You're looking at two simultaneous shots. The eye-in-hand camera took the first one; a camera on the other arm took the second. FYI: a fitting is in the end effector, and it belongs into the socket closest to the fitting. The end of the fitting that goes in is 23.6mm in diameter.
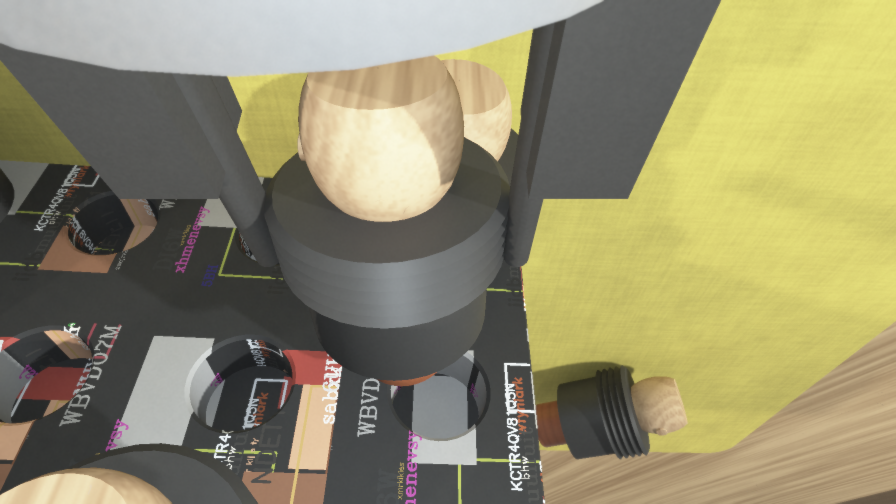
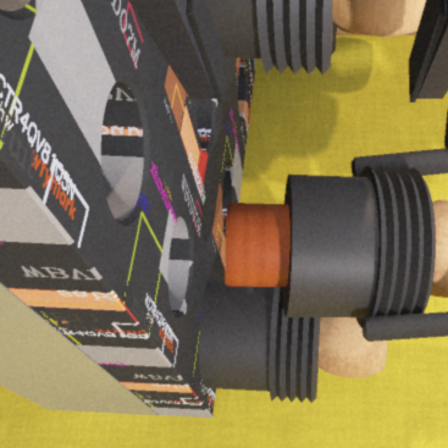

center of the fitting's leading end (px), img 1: (404, 348)
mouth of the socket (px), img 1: (439, 389)
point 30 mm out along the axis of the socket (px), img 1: (448, 333)
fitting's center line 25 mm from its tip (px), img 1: (397, 284)
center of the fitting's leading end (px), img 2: (226, 244)
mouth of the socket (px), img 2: (181, 265)
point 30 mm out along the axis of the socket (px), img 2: (294, 271)
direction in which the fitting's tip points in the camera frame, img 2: [-0.99, -0.02, -0.12]
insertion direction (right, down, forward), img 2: [-1.00, -0.05, 0.02]
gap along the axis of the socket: 10 mm
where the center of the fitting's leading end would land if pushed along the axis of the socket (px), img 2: (191, 242)
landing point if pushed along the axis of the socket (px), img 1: (403, 365)

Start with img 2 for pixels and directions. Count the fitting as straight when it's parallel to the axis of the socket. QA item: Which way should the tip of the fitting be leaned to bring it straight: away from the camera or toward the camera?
The tip should be leaned 8.2° away from the camera.

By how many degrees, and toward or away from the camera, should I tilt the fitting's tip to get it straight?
8.2 degrees, away from the camera.

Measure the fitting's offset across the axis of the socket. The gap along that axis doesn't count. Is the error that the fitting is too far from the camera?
Yes

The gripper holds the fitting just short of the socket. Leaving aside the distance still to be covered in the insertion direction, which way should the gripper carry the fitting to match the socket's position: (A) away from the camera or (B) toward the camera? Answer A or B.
B

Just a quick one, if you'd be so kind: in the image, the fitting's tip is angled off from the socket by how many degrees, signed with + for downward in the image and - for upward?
+1.7°

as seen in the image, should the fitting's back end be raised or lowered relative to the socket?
it should be lowered.

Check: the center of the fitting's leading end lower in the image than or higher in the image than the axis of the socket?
higher

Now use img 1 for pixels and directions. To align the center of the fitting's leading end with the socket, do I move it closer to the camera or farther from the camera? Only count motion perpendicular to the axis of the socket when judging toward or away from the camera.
closer
